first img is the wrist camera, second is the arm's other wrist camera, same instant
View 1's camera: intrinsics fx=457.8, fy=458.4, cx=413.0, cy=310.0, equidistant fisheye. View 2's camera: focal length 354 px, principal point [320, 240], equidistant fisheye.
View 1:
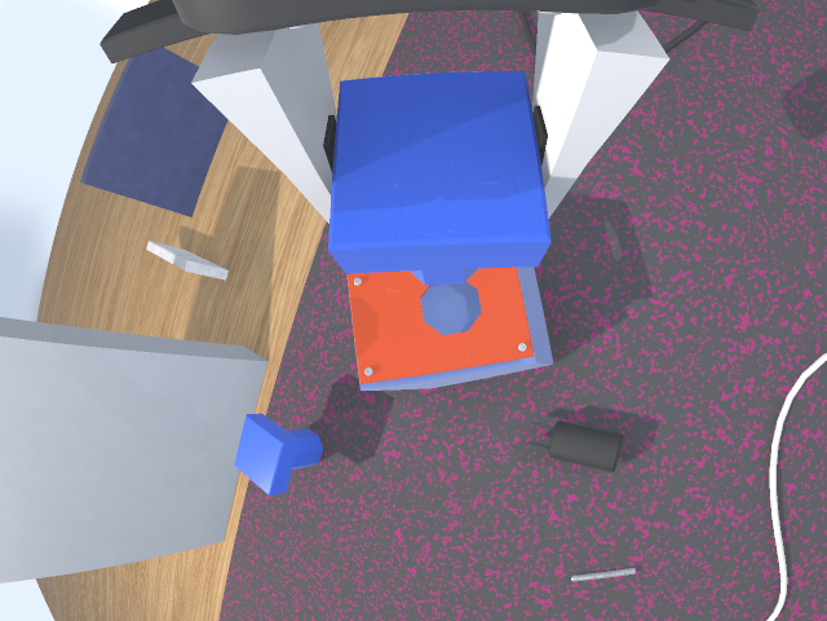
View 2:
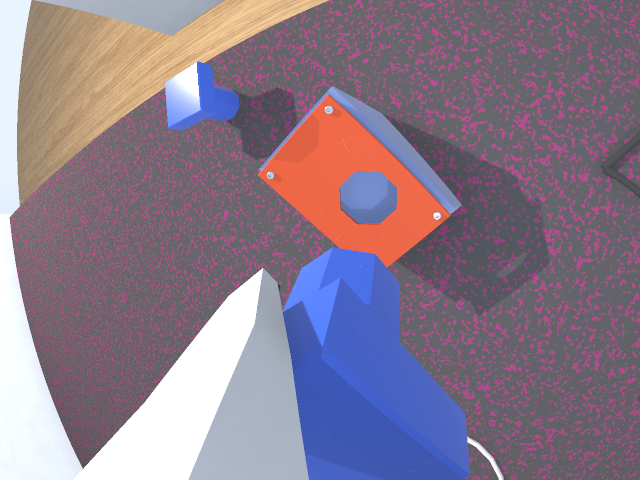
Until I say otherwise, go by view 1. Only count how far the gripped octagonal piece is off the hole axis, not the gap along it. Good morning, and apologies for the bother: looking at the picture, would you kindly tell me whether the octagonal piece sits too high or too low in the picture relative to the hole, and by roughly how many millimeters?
Too high, by 0.9 mm
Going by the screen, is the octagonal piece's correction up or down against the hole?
The correction is down on the screen.
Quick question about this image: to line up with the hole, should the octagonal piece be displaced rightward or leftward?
It should be displaced rightward.
